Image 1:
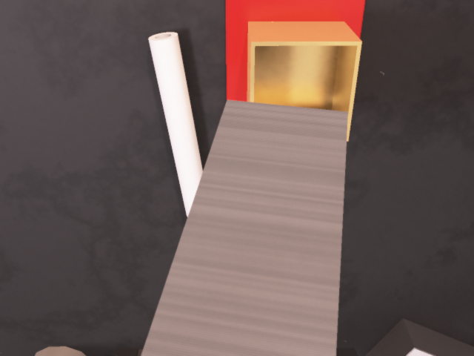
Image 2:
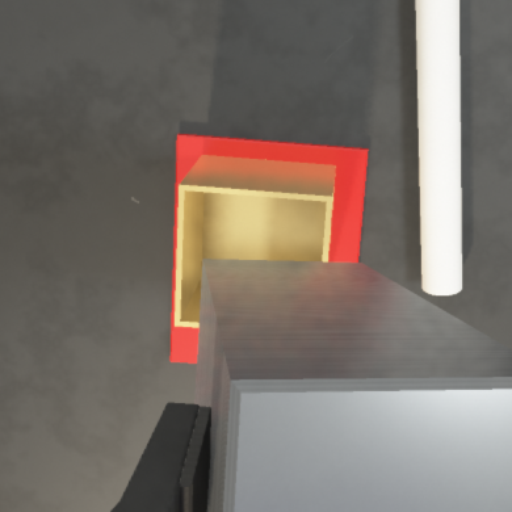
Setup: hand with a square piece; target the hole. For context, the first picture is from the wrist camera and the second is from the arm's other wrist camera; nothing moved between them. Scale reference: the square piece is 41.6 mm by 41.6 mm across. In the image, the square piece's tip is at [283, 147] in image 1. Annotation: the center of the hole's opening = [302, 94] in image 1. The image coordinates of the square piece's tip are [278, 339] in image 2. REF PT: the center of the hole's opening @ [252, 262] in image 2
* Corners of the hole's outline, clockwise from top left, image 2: [184, 190], [326, 201], [316, 331], [180, 321]
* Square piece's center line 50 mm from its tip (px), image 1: [263, 258]

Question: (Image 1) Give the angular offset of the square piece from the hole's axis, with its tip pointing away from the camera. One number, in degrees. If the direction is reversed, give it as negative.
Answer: -11

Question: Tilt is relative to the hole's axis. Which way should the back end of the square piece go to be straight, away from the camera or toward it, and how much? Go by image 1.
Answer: Toward the camera, 11 degrees.
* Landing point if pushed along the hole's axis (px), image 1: [272, 96]
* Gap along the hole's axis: 52 mm
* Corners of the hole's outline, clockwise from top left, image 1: [254, 45], [357, 45], [345, 137], [253, 138]
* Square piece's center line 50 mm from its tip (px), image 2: [309, 397]
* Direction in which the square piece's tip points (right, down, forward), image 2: [-0.22, 0.03, 0.97]
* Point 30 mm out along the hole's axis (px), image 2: [238, 302]

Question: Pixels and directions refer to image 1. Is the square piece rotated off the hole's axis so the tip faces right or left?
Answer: Right
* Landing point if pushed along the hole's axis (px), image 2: [294, 262]

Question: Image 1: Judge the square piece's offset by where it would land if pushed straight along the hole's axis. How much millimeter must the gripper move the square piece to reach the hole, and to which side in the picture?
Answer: 13 mm to the right

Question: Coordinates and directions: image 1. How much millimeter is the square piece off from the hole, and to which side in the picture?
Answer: 13 mm to the left

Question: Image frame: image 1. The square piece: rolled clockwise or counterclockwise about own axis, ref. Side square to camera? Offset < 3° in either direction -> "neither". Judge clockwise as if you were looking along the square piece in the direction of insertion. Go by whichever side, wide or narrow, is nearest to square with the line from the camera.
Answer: Counterclockwise
